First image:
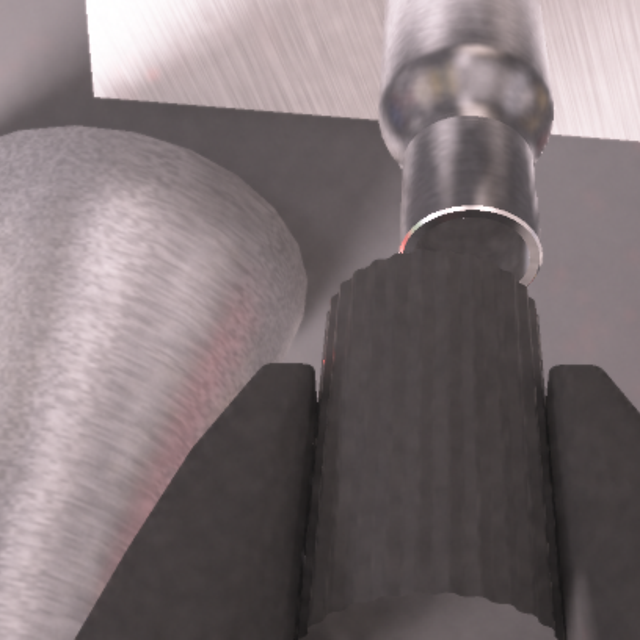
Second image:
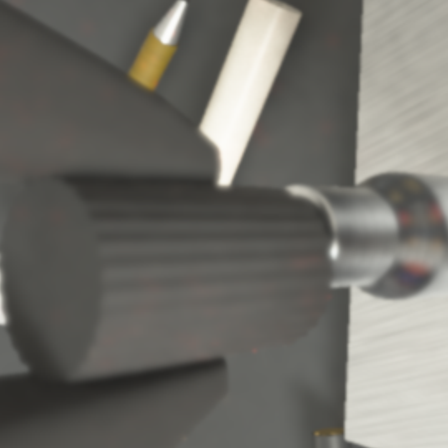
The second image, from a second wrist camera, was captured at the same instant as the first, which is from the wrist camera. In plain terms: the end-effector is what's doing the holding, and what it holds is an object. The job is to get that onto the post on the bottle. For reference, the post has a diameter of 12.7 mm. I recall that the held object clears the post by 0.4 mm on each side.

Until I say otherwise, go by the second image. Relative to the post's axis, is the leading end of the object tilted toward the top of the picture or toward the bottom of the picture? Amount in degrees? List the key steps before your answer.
Leading end at [271, 266]
20 mm back along its center line: [126, 274]
If it were straight, that would be at [125, 274]
The difference has a component of 0.5 px toward the bottom of the picture
At about 10.59 px/mm, that's 0.5 / 10.59 = 0.0 mm
Its tail end leans asin(0.0 / 20) = 0° that way
Answer: 0°
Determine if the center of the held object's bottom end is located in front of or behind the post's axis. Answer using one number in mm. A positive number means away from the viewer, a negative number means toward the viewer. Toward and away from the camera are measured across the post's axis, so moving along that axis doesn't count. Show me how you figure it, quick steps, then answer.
The second image: leading end at [271, 266], post at [294, 237]
The first image: leading end at [432, 323], post at [470, 259]
Let g be the gap along the axis, d the offset away from the second image's camera, and s the offset downward in the second image
s ≈ 3.4 mm
In the second image it looks 2.6 mm out along the axis: 0.66 g + 0.75 d - 0.02 s = 2.6
In the first image it looks 5.2 mm out along the axis: 0.72 g - 0.69 d - 0.04 s = 5.2
Solving: g = 5.9 mm, d = -1.6 mm
Answer: -1.6
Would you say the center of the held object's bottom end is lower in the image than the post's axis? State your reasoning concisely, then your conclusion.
Leading end at [271, 266], post at [294, 237]
Gap along the axis ≈ 5.9 mm
Pushed straight on, it lands at [305, 265]
Its miss has a component of 28.1 px toward the bottom of the picture
Scale that way ≈ 8.39 px/mm
Offset = 28.1 / 8.39 = 3.3 mm
Answer: yes
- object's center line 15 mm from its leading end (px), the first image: [431, 481]
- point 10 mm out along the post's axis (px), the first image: [473, 350]
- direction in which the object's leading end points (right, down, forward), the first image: [0.00, -0.58, 0.81]
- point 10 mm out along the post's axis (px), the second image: [234, 238]
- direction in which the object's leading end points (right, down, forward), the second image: [0.73, -0.02, 0.68]
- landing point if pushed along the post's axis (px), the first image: [432, 272]
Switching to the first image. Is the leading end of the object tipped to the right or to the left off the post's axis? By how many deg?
0°
